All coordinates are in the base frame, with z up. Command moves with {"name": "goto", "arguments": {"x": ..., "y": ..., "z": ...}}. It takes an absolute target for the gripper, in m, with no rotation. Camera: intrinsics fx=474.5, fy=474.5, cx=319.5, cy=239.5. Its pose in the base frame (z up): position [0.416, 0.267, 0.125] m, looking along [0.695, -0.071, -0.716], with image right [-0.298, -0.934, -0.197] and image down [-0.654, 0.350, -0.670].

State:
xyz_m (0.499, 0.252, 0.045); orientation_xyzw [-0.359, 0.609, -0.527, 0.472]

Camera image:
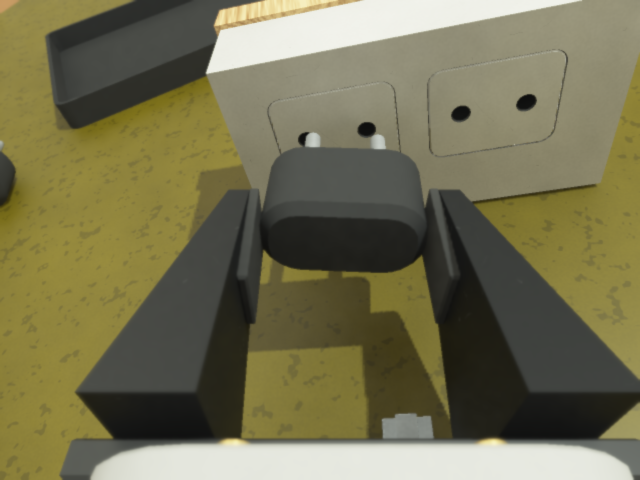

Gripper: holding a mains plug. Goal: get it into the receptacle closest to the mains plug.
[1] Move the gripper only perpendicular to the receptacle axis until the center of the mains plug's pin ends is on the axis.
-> {"name": "goto", "arguments": {"x": 0.500, "y": 0.255, "z": 0.042}}
